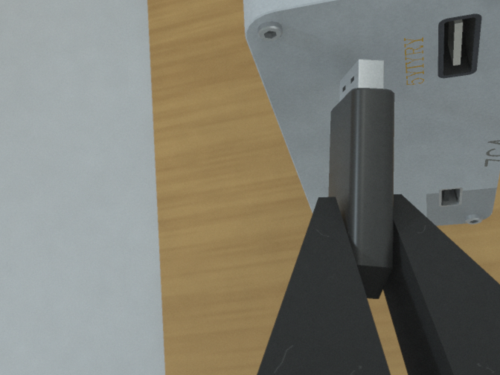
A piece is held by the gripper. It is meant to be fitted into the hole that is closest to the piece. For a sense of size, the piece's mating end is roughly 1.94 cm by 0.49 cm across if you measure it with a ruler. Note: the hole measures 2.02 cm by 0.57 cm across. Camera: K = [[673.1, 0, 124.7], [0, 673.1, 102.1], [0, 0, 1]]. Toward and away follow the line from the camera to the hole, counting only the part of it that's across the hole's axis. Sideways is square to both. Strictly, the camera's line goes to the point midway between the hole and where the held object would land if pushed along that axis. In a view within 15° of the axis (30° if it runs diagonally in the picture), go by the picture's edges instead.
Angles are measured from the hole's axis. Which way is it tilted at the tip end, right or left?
right
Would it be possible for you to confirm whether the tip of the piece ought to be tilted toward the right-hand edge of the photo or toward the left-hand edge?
It ought to be tilted toward the left-hand edge.
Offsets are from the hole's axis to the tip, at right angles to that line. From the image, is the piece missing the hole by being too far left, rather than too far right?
Yes
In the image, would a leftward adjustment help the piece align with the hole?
No
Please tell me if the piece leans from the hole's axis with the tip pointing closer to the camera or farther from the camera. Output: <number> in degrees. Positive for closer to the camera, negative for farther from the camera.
18
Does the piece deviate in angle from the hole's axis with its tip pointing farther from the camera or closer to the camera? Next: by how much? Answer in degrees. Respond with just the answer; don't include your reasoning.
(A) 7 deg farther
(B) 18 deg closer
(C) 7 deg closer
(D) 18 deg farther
B
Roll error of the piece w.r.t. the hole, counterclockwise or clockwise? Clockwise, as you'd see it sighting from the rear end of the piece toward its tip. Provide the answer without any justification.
clockwise
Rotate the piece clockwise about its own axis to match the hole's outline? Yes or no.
no
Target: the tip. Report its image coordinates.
(360, 70)
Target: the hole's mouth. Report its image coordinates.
(458, 48)
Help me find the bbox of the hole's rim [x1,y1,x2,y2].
[443, 16, 475, 75]
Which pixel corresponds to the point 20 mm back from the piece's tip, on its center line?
(358, 165)
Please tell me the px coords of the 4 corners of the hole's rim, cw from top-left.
(444, 22), (475, 16), (471, 71), (443, 75)
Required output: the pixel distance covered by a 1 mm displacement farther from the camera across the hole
2.6
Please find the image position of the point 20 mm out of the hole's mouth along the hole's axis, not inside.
(479, 132)
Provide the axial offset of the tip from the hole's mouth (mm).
5.1
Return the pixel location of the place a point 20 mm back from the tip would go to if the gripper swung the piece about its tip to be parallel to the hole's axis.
(373, 156)
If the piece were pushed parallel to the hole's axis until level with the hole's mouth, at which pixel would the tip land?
(357, 50)
